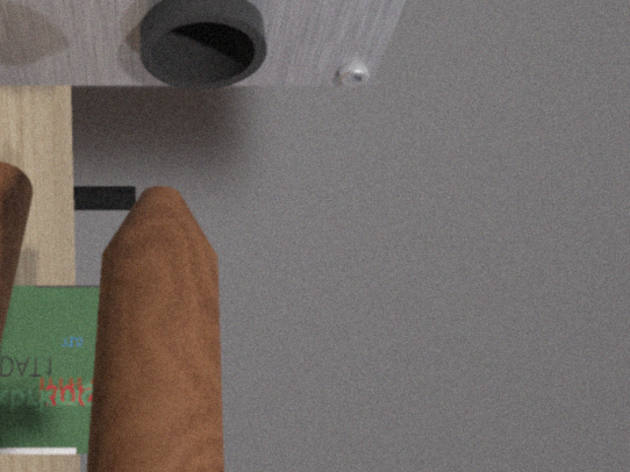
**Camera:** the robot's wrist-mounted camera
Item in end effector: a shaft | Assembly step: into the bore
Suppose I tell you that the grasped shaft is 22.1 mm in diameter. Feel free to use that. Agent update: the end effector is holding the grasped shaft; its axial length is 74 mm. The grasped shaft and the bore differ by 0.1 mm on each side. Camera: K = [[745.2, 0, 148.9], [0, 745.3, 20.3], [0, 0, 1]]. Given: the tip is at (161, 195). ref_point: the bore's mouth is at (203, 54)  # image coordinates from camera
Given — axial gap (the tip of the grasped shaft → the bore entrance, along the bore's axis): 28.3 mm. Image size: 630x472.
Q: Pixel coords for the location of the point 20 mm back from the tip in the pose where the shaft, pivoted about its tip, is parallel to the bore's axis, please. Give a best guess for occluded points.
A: (162, 295)
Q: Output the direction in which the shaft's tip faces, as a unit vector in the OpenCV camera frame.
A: [0.03, -0.77, 0.64]
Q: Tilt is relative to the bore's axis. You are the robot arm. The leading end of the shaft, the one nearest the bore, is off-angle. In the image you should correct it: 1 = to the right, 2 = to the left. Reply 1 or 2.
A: 2
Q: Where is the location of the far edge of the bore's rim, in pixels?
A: (203, 83)
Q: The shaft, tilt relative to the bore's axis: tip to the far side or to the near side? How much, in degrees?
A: 1 deg to the far side
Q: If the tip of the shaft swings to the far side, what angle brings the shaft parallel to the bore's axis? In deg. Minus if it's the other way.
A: -1
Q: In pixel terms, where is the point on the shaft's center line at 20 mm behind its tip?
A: (159, 295)
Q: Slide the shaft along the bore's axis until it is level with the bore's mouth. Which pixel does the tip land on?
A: (159, 78)
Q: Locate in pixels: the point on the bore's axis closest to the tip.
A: (210, 173)
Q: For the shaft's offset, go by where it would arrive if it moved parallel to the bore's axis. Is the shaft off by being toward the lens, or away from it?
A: Away from the lens, 9 mm.
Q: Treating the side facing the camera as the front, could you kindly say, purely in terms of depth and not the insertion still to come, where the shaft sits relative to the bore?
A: Behind it
